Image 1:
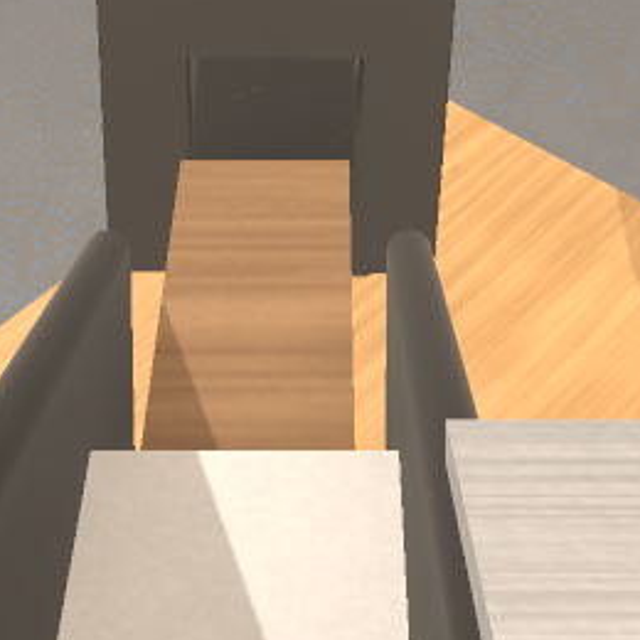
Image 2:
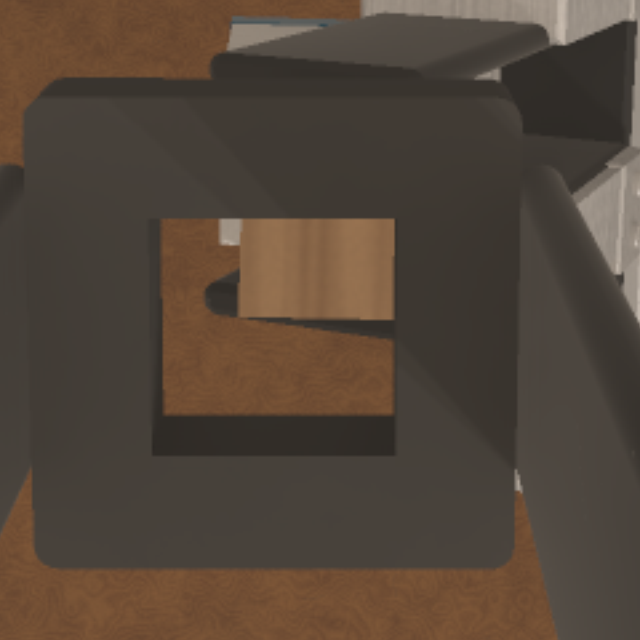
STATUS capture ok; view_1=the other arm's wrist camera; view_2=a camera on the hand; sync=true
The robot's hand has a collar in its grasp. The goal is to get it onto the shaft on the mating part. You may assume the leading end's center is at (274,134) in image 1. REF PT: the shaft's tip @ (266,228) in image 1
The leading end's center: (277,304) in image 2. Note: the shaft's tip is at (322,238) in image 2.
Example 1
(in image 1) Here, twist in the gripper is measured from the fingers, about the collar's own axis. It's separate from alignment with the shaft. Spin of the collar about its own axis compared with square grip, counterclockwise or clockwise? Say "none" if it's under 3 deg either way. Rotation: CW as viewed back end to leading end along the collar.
none
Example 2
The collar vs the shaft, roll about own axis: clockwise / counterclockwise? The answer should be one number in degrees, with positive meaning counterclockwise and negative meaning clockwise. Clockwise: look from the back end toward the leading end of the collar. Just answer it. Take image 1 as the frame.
2
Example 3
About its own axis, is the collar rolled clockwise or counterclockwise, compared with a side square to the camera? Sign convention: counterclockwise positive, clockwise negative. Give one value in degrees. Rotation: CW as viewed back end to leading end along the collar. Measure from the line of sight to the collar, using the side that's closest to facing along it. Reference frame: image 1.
1
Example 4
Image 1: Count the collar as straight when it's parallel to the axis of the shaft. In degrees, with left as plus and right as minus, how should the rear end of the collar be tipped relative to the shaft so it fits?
-2°
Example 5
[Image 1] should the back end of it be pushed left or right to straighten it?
right
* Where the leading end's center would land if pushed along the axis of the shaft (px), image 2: (277,237)
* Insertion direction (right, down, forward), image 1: [0.00, 0.54, -0.84]
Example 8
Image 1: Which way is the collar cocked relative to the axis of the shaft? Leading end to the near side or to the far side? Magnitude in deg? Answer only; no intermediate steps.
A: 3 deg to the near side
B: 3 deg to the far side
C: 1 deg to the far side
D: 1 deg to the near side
A
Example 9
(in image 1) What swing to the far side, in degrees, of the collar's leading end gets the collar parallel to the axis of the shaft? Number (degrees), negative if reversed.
3
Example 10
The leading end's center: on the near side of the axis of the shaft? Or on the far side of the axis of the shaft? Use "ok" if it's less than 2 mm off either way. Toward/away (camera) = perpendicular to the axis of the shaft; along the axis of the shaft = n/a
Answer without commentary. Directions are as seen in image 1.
Far side
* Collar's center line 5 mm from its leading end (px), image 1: (274,111)
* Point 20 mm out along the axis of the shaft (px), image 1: (272,112)
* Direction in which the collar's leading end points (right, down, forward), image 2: [0.00, -0.15, 0.99]
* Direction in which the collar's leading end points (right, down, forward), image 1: [0.03, 0.51, -0.86]
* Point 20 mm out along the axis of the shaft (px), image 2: (330,297)
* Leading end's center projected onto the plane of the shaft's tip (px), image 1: (267,264)
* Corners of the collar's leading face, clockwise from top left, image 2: (41,77), (511,78), (504,522), (53,521)
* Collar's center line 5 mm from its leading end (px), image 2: (275,324)
